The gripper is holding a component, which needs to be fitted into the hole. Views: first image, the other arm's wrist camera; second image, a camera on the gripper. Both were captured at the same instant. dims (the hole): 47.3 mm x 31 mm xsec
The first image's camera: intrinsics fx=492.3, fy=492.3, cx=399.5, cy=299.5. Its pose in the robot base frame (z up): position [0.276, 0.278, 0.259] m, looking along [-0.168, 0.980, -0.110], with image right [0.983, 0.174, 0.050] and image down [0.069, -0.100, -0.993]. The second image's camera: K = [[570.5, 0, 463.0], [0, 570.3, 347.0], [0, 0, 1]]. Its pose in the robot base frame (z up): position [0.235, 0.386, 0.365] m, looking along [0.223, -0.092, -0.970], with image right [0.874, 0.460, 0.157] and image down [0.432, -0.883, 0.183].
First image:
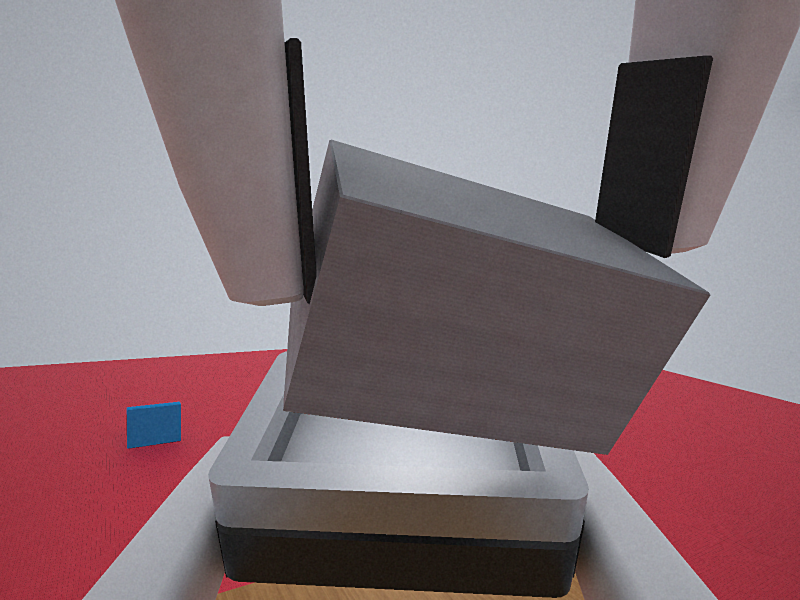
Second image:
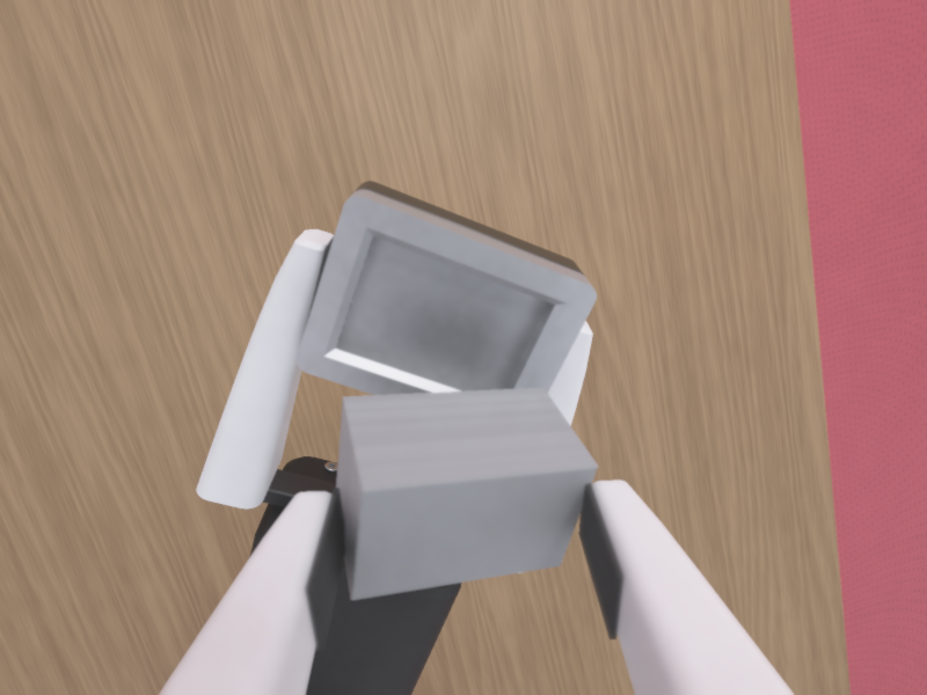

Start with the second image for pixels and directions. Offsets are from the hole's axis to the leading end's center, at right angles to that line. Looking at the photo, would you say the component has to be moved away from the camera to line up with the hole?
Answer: No
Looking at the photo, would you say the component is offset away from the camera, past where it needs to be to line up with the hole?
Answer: Yes
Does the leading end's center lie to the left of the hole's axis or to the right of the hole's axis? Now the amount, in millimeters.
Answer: 0.5 mm left
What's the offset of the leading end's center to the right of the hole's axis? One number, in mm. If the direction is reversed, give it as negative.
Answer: -0.5
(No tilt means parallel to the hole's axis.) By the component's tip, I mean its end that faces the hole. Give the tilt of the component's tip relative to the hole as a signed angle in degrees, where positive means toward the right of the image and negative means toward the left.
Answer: -16°
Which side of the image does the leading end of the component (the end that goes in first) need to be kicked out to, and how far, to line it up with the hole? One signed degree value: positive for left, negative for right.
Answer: -16°
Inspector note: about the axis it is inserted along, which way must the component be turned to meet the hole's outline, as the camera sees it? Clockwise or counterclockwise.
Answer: clockwise
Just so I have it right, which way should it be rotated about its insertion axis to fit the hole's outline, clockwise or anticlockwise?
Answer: Clockwise
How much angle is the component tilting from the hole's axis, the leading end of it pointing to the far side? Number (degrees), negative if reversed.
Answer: -8
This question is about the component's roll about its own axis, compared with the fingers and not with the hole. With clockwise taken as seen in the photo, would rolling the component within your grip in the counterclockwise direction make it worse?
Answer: No
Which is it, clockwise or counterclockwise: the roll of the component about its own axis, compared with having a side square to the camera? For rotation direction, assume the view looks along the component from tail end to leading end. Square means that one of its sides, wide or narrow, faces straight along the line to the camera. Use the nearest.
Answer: clockwise
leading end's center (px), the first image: [435, 369]
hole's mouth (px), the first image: [401, 407]
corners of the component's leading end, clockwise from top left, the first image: [290, 296], [527, 343], [607, 456], [282, 412]
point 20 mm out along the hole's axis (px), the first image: [401, 319]
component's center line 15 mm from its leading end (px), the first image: [470, 284]
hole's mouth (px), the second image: [443, 330]
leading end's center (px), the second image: [439, 443]
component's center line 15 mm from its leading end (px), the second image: [458, 490]
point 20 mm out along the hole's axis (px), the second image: [443, 366]
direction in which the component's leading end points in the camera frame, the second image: [-0.29, -0.53, 0.80]
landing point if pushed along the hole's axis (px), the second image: [440, 399]
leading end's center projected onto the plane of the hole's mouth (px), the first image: [432, 472]
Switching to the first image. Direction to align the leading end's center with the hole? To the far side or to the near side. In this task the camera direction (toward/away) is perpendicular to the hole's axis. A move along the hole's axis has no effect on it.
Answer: far side
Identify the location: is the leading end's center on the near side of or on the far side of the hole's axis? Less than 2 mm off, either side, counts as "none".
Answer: near side
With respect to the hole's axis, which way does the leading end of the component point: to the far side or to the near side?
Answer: far side
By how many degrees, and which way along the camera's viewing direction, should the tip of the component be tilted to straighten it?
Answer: 2° toward the camera
